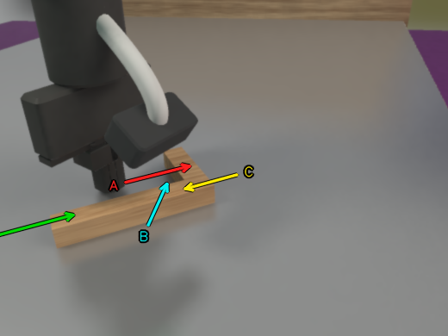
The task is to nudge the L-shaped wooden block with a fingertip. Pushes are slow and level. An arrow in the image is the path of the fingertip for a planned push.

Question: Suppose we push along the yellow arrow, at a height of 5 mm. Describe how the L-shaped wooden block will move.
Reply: It slides along with almost no turn.
